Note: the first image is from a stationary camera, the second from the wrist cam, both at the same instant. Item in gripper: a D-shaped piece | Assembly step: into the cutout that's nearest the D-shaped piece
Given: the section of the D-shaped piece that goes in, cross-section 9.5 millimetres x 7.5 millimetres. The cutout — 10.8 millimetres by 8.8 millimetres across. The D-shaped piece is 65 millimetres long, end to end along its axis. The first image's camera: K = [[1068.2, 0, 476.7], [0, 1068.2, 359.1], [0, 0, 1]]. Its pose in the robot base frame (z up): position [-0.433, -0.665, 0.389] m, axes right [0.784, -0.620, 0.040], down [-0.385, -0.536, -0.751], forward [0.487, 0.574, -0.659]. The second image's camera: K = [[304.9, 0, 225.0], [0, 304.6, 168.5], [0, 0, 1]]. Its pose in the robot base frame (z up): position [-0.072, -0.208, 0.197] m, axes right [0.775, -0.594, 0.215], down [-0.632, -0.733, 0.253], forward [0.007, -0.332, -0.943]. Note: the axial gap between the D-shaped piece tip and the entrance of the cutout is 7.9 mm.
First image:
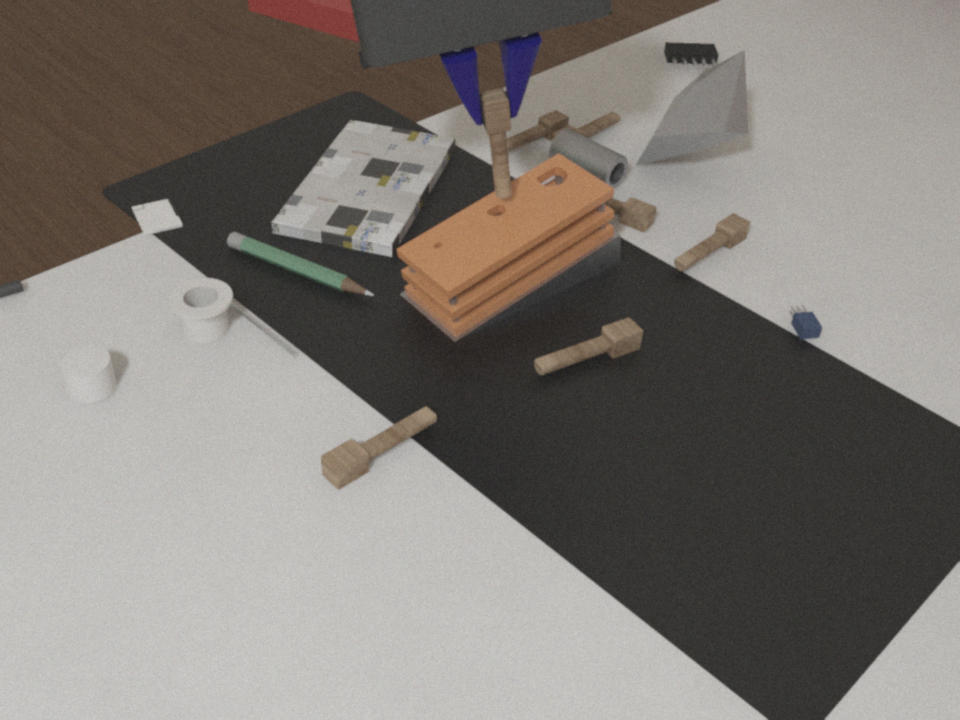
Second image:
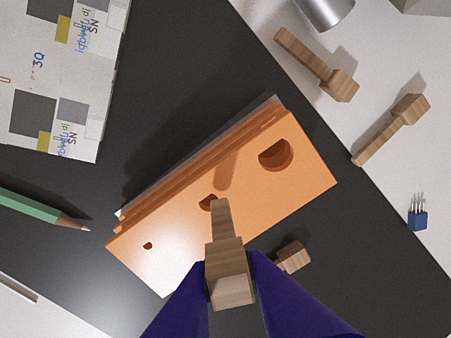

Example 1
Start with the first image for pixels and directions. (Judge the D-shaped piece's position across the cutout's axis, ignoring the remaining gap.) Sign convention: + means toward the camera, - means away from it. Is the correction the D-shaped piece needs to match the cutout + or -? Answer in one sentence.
The correction is +.
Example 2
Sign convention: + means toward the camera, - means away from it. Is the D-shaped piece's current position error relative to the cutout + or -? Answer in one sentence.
The error is -.
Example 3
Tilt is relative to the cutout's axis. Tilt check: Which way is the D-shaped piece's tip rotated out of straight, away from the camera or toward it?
The tip is rotated 3° toward the camera.
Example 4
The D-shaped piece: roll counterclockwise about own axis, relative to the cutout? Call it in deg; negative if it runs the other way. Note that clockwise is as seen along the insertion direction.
-26
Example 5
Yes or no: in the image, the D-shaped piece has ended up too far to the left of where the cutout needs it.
No
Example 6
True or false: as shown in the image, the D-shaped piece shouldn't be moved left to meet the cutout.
False
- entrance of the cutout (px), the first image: x=496, y=209
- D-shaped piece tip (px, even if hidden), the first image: x=503, y=194
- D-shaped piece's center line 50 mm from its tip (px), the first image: x=495, y=119
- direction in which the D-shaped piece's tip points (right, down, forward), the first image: [0.10, 0.71, 0.70]
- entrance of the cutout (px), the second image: x=209, y=202
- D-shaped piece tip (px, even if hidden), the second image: x=219, y=203
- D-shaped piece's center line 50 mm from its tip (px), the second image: x=227, y=262
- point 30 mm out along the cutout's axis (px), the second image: x=210, y=234
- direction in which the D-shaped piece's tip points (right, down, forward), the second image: [-0.07, -0.31, 0.95]
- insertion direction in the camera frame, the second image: [-0.07, -0.36, 0.93]
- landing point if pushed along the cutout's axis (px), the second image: x=218, y=196
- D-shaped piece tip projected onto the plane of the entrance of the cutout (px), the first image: x=504, y=205
